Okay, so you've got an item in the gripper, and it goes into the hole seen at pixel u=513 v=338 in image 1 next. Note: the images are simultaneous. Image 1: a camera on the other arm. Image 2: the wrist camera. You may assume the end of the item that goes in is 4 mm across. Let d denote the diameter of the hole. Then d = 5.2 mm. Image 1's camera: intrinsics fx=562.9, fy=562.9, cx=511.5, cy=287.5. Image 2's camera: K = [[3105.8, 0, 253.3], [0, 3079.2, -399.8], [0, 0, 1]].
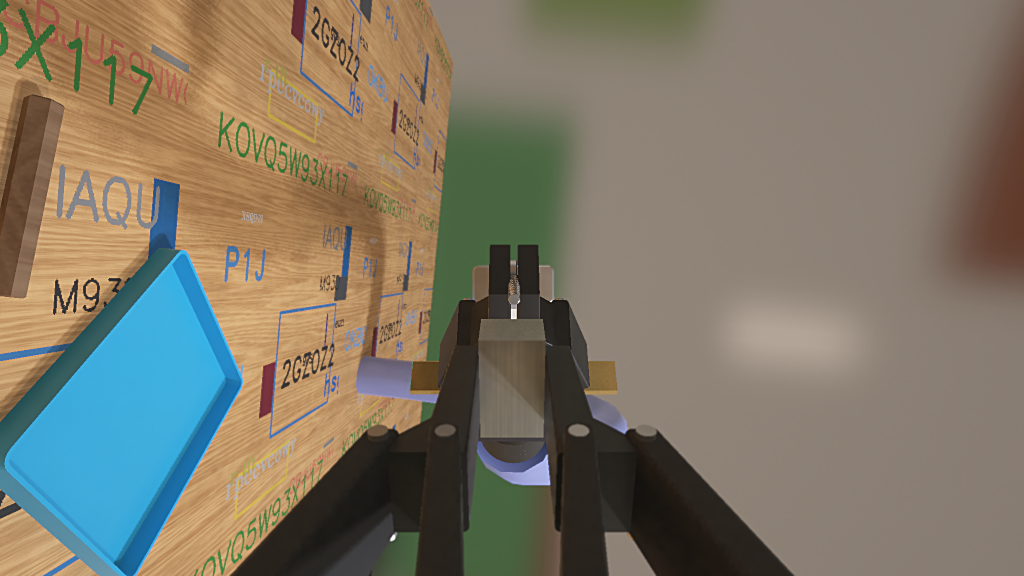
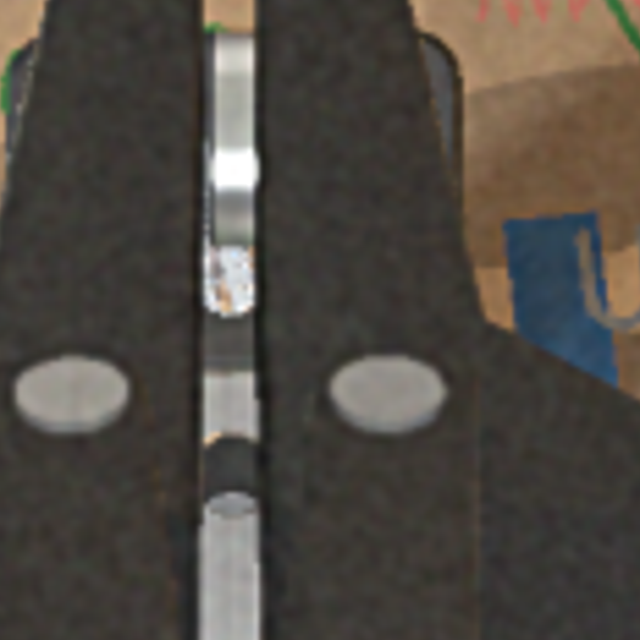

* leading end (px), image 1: (514, 299)
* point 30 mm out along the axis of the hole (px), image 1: (513, 304)
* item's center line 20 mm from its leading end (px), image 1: (513, 280)
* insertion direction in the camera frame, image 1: [0.00, 0.34, -0.94]
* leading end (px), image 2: (231, 286)
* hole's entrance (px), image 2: (233, 472)
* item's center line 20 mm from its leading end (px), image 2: (231, 178)
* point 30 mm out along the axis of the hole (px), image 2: (233, 337)
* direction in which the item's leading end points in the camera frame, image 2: [-0.01, 0.50, 0.86]
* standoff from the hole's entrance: 13.7 mm
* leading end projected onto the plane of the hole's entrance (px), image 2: (231, 349)
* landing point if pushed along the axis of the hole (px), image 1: (514, 314)

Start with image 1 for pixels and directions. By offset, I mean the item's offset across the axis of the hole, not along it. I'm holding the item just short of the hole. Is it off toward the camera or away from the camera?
It's off toward the camera.

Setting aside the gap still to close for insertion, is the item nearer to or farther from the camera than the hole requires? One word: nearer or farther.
nearer

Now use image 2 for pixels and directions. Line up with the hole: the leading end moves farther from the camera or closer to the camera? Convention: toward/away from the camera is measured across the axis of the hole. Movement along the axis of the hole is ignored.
closer

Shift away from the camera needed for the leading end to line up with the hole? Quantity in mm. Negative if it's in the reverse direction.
-8.2
